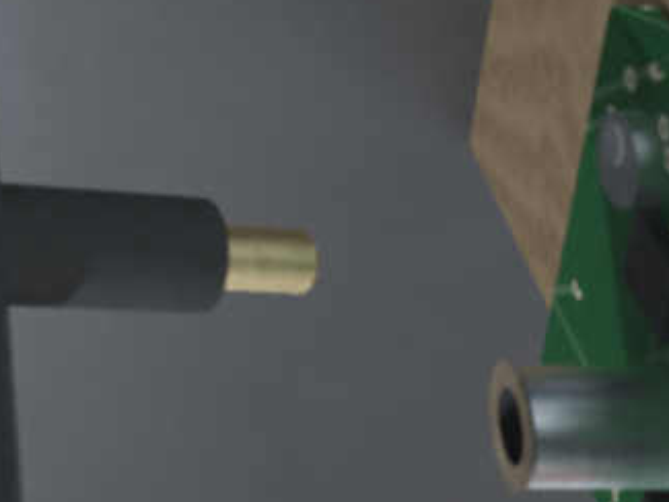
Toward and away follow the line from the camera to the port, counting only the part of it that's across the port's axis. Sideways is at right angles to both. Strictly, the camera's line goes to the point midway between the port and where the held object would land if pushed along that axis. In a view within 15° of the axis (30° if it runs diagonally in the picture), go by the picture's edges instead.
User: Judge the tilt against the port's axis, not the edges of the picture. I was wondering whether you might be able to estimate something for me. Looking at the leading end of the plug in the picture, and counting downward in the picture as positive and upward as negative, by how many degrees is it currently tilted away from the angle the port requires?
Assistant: +2°

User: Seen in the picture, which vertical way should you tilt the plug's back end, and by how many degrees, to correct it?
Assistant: Down, 2°

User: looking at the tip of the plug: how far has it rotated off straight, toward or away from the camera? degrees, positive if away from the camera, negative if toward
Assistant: +21°

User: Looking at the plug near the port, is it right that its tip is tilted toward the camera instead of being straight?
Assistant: No

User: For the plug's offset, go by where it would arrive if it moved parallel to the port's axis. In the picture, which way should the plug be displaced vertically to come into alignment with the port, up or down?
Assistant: Down

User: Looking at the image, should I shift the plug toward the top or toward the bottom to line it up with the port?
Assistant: Shift it toward the bottom of the image.

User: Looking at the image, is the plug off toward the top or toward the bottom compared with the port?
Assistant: It's off toward the top of the image.

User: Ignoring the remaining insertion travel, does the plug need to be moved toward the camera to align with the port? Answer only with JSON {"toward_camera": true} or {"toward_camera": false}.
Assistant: {"toward_camera": true}

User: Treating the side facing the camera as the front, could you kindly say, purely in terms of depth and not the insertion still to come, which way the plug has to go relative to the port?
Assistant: Toward the front

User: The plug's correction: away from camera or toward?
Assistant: Toward the camera.
